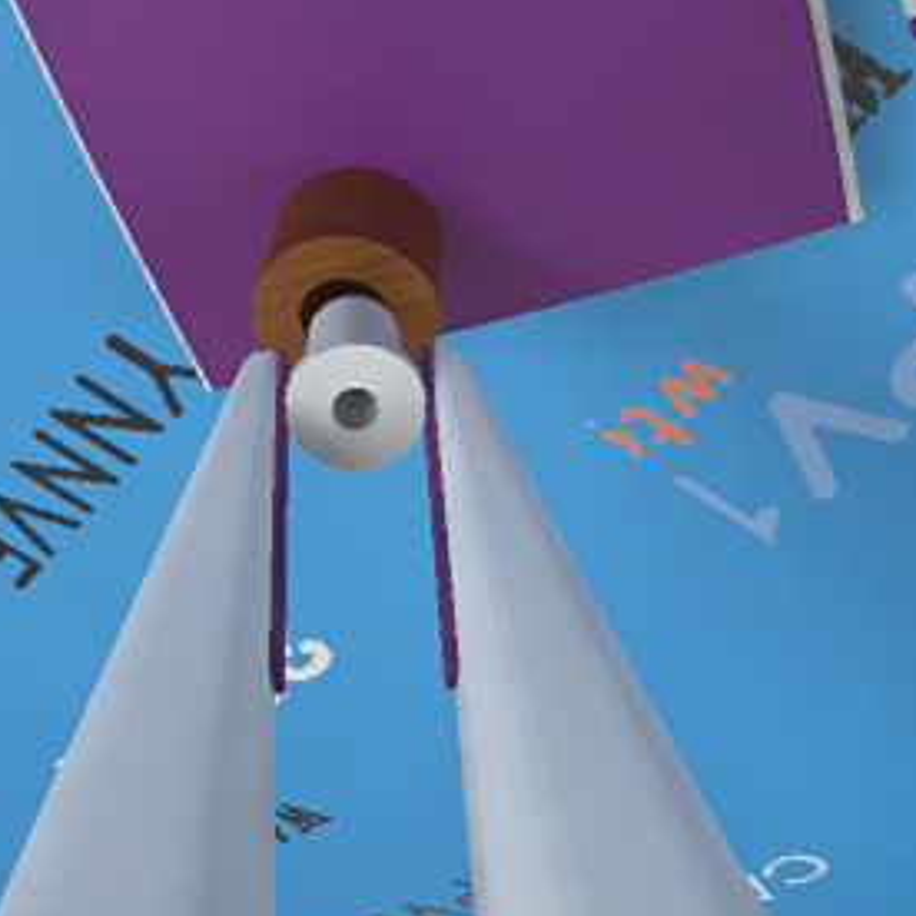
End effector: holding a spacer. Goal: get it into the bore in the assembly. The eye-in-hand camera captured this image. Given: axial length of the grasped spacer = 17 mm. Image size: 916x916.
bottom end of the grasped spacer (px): [353, 339]
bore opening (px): [345, 318]
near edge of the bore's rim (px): [351, 279]
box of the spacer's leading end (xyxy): [308, 296, 398, 379]
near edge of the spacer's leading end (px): [360, 297]
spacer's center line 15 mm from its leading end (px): [355, 398]
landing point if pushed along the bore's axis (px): [356, 322]

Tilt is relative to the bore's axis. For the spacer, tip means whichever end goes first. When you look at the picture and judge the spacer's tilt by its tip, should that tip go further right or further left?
The tip should go further right.

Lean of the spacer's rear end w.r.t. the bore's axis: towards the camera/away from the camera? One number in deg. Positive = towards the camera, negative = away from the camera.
+14.7
